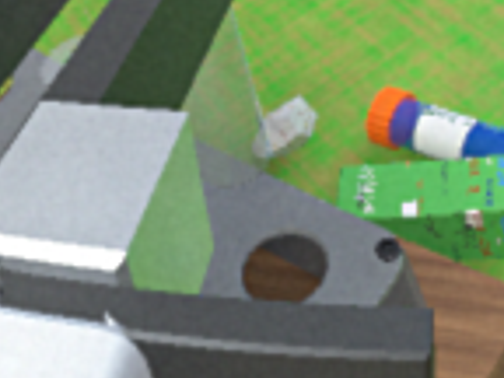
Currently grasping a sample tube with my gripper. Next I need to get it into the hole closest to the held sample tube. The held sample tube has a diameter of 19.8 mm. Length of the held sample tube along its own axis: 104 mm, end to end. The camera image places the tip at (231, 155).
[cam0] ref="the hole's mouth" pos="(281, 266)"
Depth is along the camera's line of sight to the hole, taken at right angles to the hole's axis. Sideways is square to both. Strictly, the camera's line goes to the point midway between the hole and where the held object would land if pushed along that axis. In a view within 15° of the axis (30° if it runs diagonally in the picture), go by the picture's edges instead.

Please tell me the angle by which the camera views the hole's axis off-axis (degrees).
34.7
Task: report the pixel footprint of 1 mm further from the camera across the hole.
3.2
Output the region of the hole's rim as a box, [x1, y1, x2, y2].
[239, 230, 325, 305]
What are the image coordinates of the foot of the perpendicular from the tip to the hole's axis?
(240, 195)
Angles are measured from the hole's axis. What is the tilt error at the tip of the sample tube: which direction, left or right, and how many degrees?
Left, 4.9°
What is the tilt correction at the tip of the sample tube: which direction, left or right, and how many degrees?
Right, 4.9°
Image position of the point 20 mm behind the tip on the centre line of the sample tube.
(214, 106)
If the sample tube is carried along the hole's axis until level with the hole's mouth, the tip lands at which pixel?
(271, 228)
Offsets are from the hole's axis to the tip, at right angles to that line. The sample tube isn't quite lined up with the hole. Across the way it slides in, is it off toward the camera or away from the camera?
away
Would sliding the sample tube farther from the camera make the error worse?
Yes
